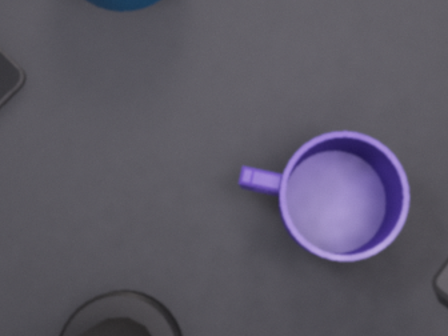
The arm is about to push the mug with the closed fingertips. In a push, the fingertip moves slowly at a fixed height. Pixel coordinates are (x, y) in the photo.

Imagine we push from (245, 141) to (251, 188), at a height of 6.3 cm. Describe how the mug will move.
It slides, and turns counterclockwise by about 15° (seen from above).

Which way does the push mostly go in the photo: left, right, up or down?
down
